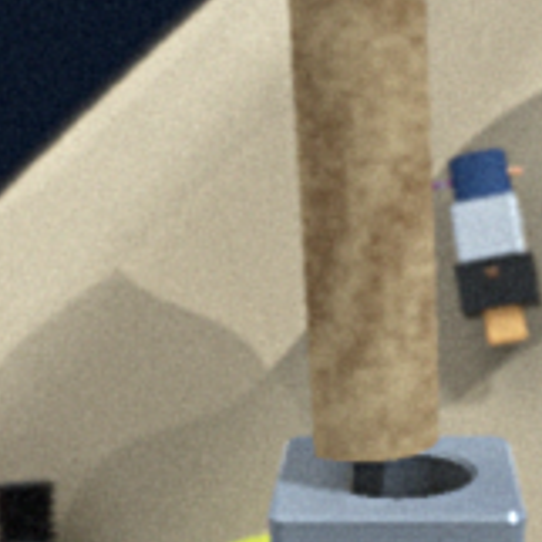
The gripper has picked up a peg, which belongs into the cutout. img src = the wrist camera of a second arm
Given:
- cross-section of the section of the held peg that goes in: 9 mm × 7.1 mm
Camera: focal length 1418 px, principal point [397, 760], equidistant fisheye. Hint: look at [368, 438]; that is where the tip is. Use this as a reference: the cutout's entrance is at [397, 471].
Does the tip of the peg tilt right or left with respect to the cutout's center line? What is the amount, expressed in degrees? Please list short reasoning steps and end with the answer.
Tip at [368, 438]
20 mm back along its center line: [354, 124]
If it were straight, that would be at [366, 124]
The difference has a component of 12.5 px left
At about 16.96 px/mm, that's 12.5 / 16.96 = 0.7 mm
Its back end leans asin(0.7 / 20) = 2° that way, so its tip points right
Answer: Right, 2°
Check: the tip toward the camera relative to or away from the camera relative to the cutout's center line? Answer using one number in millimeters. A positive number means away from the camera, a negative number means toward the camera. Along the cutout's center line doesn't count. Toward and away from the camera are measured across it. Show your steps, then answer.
Tip at [368, 438], cutout at [397, 471]
Gap along the axis ≈ 2.2 mm
Pushed straight in, it lands at [368, 470]
Its miss has a component of 0.5 px away from the camera
Scale that way ≈ 5.18 px/mm
Offset = 0.5 / 5.18 = 0.1 mm
Answer: 0.1
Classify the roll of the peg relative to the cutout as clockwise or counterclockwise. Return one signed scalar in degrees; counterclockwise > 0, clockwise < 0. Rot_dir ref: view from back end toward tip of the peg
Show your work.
Across its tip, its midline runs from [314, 437] to [423, 440]
Matched to the cutout, that would run from [312, 440] to [424, 436]
So it's rolled about 11° clockwise
Answer: -11
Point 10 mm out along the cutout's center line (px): [397, 319]
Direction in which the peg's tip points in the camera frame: [0.04, 0.85, 0.52]
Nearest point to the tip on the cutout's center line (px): [397, 439]
